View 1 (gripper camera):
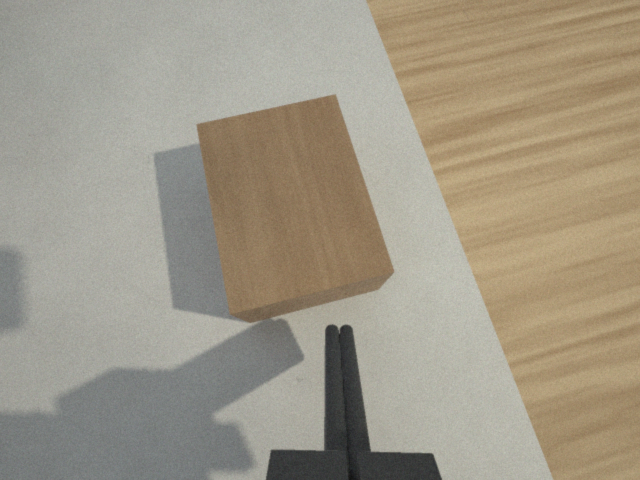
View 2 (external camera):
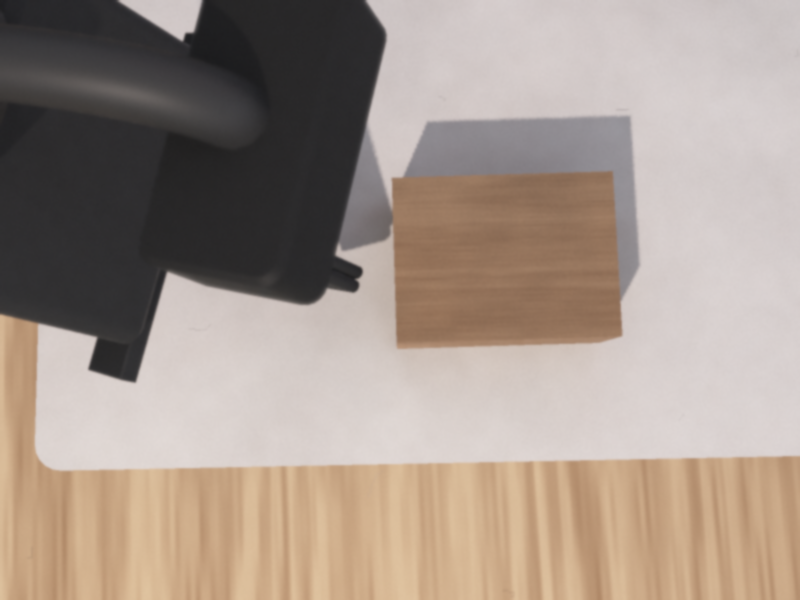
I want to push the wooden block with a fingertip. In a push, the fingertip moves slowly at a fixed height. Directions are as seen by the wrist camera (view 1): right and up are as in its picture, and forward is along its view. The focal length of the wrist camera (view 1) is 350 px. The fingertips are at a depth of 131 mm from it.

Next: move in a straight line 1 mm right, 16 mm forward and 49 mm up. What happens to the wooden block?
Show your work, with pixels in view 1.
The push goes from (338, 345) to (339, 217).
In view 1, it goes mostly up.
The center of mass is at (292, 211). Projected to the push's height, it's at (291, 206).
The push's line passes right of the center of mass.
Pushing up, right of the center of mass, turns it counterclockwise.
Answer: It slides, and turns counterclockwise by about 25° (seen from above).
